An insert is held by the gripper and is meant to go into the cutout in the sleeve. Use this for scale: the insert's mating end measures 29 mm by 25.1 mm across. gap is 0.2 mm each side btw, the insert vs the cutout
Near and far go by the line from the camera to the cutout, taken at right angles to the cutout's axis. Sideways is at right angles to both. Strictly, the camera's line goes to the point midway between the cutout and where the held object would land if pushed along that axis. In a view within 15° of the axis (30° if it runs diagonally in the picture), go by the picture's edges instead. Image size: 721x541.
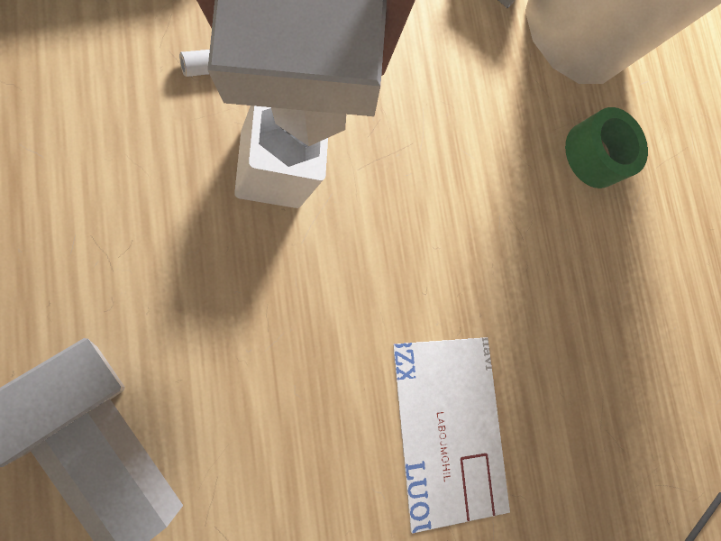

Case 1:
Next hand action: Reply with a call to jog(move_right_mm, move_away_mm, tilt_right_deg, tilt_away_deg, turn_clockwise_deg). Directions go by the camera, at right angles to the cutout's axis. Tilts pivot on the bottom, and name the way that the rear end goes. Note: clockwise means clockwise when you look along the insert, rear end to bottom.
jog(-1.9, 3.1, 13, 14, 0)
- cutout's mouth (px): (291, 133)
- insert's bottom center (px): (312, 107)
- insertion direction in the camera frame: [-0.36, 0.20, 0.91]
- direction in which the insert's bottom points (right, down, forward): [-0.05, 0.09, 0.99]
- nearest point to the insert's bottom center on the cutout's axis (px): (311, 98)
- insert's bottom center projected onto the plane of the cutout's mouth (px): (291, 142)
